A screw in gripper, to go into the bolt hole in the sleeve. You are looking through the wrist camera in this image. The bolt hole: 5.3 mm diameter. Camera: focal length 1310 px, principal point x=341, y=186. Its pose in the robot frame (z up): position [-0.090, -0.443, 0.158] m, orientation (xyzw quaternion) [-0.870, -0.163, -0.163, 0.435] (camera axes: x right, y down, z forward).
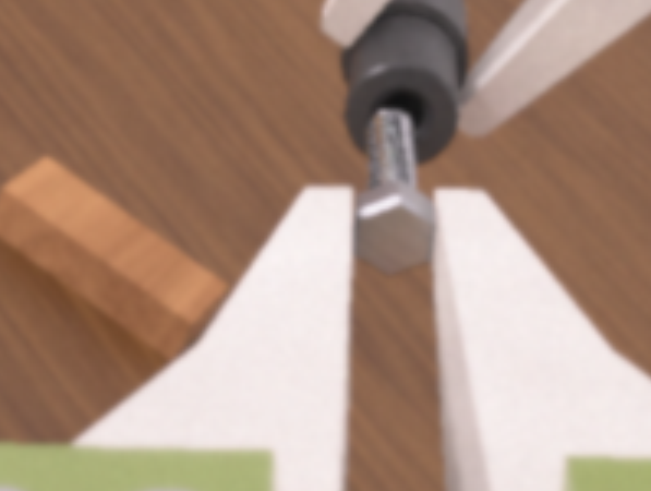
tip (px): x=390, y=129
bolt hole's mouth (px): x=401, y=117
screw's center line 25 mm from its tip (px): x=393, y=235
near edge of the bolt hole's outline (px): x=402, y=95
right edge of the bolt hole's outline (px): x=424, y=119
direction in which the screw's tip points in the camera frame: [0.02, -0.44, 0.90]
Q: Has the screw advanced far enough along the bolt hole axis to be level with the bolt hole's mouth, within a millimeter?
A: yes
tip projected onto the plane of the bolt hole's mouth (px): x=390, y=128
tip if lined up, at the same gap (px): x=401, y=118
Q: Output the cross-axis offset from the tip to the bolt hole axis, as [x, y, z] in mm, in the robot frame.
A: [0.4, 0.3, 1.8]
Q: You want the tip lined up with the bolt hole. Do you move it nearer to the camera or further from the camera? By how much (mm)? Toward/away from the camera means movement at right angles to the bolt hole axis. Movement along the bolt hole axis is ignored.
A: nearer, 1.4 mm
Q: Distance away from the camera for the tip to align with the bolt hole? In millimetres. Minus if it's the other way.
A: -1.4
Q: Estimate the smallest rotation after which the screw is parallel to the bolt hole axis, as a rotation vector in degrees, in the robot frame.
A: [1, 0, -2]
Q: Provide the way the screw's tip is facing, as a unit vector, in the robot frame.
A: [-0.04, 0.98, -0.19]
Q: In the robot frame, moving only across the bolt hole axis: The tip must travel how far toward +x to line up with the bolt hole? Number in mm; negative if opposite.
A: 0.4
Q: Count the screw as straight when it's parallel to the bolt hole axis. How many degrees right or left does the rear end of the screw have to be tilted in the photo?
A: 2° left.
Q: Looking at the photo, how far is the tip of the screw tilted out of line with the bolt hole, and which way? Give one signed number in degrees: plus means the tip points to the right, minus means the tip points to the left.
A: -2°
